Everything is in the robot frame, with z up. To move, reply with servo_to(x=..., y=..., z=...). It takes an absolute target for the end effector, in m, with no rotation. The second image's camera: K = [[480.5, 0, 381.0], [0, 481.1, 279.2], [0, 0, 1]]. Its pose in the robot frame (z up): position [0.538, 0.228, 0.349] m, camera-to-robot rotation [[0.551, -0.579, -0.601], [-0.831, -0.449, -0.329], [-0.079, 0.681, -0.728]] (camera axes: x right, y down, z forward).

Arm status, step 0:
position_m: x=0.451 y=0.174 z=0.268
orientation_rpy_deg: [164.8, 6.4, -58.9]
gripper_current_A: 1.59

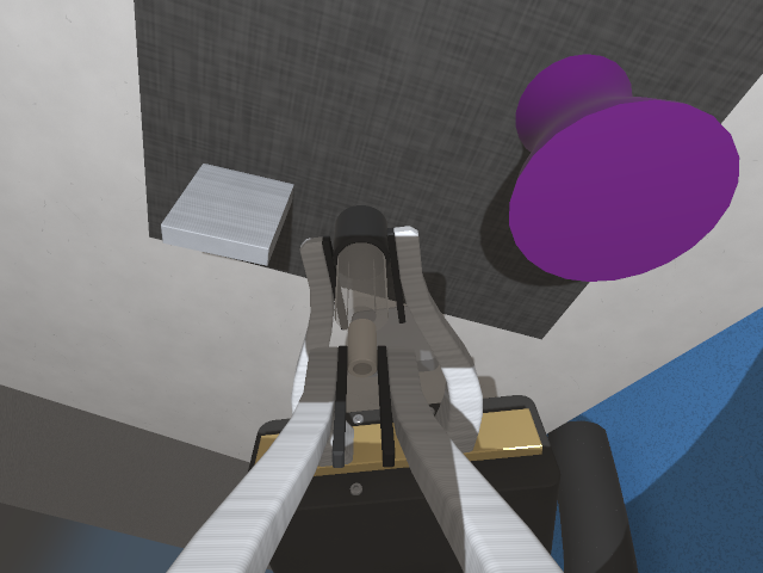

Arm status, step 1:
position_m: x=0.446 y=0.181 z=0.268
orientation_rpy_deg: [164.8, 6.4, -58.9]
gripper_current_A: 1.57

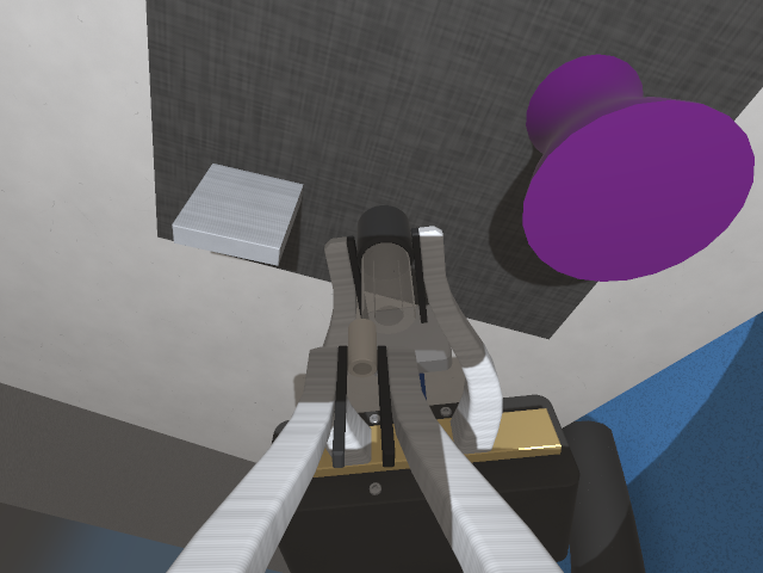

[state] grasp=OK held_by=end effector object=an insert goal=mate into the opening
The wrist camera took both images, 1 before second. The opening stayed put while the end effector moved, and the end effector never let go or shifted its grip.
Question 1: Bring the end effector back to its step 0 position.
servo_to(x=0.451, y=0.174, z=0.268)
